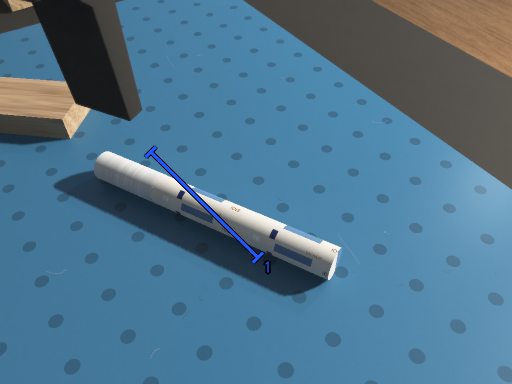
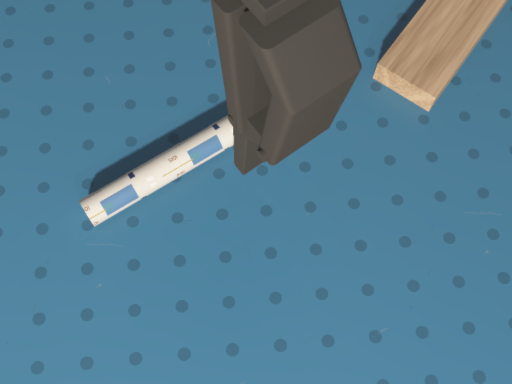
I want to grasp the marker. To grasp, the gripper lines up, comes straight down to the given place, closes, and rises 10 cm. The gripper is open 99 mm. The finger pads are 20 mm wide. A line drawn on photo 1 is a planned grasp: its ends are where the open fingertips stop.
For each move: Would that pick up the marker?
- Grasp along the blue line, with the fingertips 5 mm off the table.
No
